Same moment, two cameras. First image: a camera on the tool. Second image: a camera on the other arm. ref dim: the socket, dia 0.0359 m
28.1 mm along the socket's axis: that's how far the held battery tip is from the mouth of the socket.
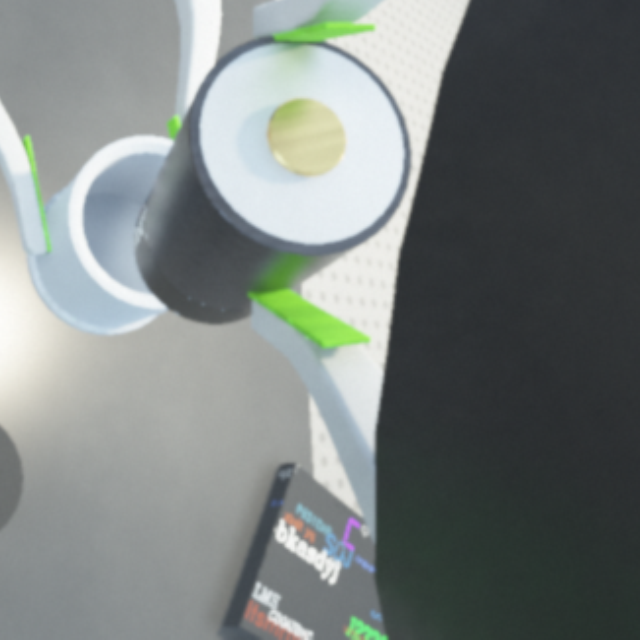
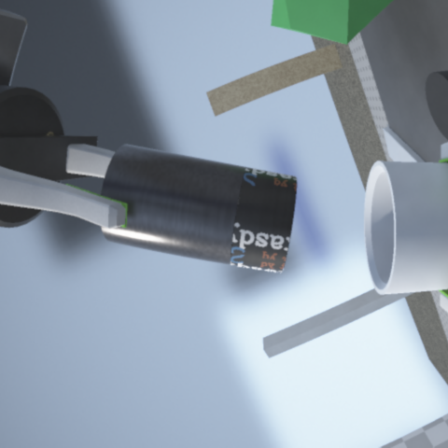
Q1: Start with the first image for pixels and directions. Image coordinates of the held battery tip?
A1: [212, 246]
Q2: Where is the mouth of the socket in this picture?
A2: [155, 220]
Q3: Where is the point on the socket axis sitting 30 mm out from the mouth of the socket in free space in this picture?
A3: [203, 186]
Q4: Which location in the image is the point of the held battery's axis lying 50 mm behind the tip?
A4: [282, 165]
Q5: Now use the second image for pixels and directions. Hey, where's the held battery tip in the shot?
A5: [288, 224]
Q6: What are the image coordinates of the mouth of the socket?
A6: [377, 227]
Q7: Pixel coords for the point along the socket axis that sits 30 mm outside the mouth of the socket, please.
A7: [282, 229]
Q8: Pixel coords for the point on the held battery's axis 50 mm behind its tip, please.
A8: [146, 198]
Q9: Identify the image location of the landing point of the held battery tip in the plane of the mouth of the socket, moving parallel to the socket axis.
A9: [369, 223]
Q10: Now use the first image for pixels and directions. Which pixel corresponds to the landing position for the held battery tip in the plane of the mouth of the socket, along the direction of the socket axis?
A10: [166, 270]
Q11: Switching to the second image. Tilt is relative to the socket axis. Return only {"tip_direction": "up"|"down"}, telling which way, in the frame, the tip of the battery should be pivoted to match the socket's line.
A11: {"tip_direction": "up"}
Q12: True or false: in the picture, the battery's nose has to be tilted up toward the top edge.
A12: True
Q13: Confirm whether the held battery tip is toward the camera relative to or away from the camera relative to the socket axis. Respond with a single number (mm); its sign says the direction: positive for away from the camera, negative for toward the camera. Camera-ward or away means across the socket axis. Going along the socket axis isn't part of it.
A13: +12
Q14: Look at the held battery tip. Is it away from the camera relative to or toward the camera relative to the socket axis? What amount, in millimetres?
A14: away, 12 mm
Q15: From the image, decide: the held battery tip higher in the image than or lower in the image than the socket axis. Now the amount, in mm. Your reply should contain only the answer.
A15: higher, 2 mm
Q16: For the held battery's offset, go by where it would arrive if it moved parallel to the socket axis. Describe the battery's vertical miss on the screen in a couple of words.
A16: Too far up
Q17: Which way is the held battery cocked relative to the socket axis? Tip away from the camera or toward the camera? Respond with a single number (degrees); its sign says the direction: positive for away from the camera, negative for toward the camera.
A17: +5
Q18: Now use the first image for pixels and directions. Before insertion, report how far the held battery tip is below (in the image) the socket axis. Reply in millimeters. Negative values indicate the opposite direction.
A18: +12
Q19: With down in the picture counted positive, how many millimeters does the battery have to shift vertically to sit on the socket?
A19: -12 mm
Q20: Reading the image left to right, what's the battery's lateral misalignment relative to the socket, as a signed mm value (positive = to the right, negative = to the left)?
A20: +3 mm
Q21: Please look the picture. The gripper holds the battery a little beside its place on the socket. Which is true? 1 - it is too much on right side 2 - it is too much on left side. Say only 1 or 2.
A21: 1
